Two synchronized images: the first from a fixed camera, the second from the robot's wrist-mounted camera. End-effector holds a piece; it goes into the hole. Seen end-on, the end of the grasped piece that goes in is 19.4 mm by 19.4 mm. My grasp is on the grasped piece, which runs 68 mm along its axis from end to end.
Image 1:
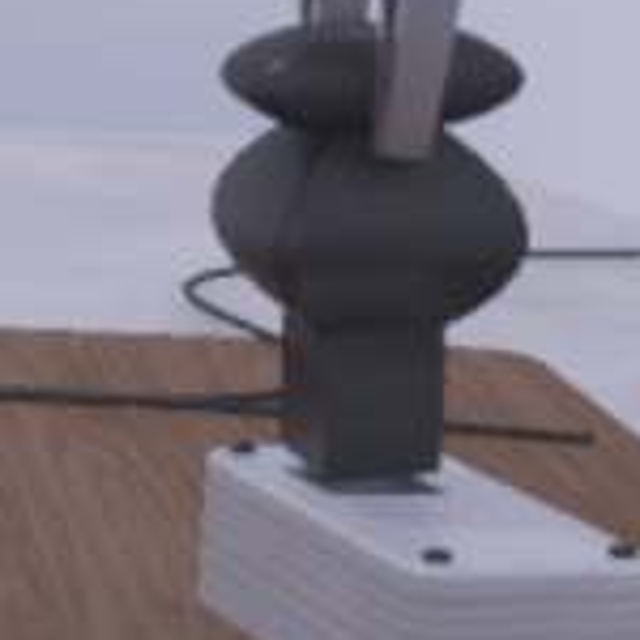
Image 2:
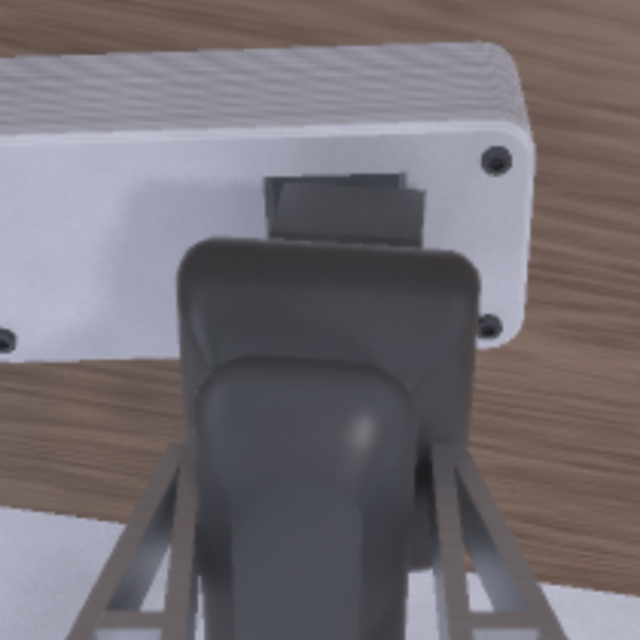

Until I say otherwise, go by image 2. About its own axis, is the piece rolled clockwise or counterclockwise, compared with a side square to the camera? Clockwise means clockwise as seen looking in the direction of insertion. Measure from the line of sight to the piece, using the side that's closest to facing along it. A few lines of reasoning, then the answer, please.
Across its leading end, its midline runs from (289, 240) to (419, 248)
Square to the camera, that would run from (289, 233) to (418, 255)
So it's rolled about 7° counterclockwise
So: Counterclockwise

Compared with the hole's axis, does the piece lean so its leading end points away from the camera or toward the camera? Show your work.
If it were straight, the piece would be seen about 35° from end-on
It's seen about 31° from end-on
Its back end leans 35 - 31 = 4° toward the camera, so its leading end points away from the camera
So: Away

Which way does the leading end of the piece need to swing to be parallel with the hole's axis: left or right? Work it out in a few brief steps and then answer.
Leading end at (354, 244)
50 mm back along its center line: (315, 472)
If it were straight, that would be at (363, 500)
The difference has a component of 46.7 px left
At about 8.96 px/mm, that's 46.7 / 8.96 = 5.2 mm
Its back end leans asin(5.2 / 50) = 6° that way, so its leading end points right
So: Left

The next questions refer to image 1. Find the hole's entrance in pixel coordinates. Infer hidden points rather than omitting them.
(365, 480)

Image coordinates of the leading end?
(359, 459)

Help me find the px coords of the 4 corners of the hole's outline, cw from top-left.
(281, 468), (396, 466), (450, 493), (331, 496)

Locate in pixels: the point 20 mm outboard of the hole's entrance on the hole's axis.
(373, 352)

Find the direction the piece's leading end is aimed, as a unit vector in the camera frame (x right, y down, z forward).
[-0.02, 0.98, 0.19]

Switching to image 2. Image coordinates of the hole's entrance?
(336, 234)

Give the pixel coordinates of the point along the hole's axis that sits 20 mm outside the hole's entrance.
(338, 321)

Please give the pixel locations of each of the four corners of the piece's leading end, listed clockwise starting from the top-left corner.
(288, 182), (422, 189), (416, 303), (289, 295)

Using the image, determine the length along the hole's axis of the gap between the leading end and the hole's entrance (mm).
2.8

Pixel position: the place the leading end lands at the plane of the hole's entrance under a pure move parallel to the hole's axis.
(353, 232)

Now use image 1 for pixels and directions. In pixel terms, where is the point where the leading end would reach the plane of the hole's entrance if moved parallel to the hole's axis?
(357, 477)

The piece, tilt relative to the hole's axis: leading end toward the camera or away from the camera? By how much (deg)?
7° away

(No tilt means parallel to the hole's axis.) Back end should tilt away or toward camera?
away

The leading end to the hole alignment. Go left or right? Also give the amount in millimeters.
1.1 mm right

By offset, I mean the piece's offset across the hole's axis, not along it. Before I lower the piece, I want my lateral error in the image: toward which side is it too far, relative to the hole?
The left.
